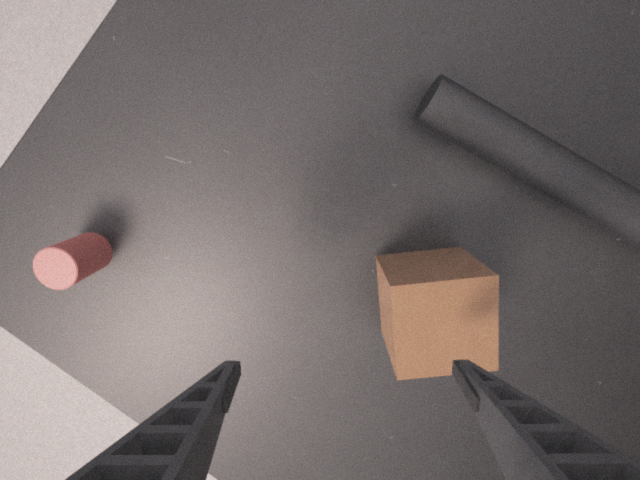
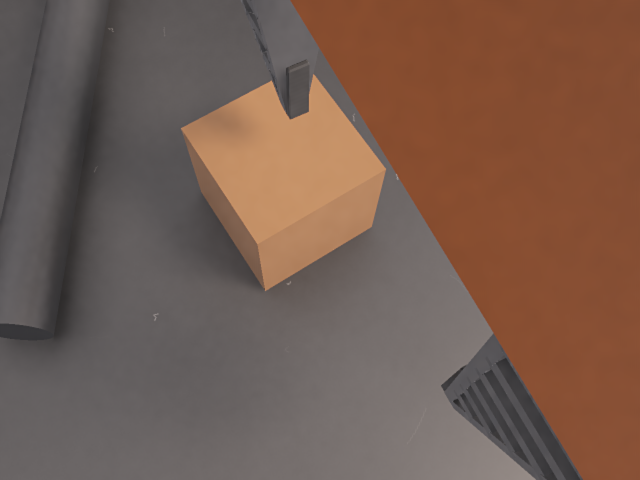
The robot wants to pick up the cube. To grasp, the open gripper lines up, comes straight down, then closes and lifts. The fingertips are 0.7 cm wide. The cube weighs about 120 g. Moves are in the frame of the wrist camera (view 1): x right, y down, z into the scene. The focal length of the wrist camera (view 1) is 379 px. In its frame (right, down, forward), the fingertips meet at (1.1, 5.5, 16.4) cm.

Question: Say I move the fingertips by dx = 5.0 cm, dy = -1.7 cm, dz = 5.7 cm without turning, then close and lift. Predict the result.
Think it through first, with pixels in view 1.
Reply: Open fingertips: (347, 305) and (503, 304)
Their height above the table: 1.8 cm
Way in: clear.
The fingers overlap it by 3.4 cm from their tips.
Width at the pads: 5.1 cm
Once gripped, the pads press on it about 5° from head-on.
Weight: about 120 g
Center of mass: (431, 307), 0.2 cm horizontally from the middle of where it's gripped
The pads can hold that.
Answer: It's held firmly, and lifts cleanly.
